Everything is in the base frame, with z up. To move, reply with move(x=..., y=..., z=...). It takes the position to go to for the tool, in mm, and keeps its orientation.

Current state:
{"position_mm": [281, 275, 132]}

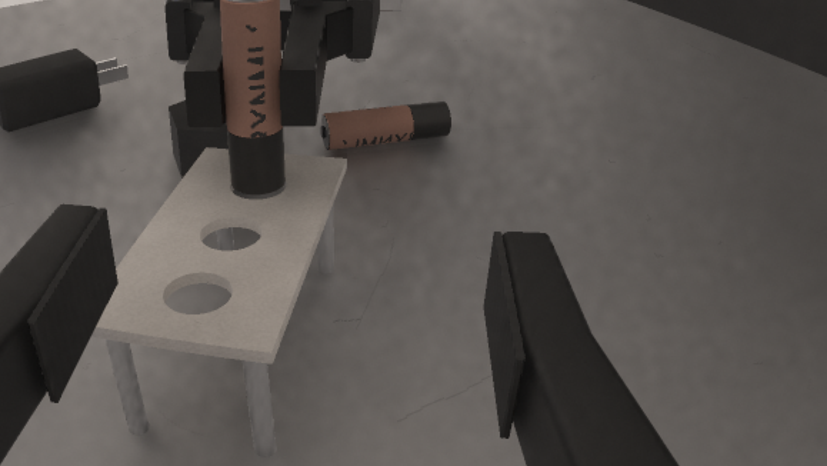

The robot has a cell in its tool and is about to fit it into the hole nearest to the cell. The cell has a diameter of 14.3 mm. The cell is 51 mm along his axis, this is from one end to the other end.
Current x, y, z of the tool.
[281, 275, 132]
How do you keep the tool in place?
move(x=281, y=275, z=132)
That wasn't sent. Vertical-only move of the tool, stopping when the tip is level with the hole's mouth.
move(x=281, y=275, z=131)
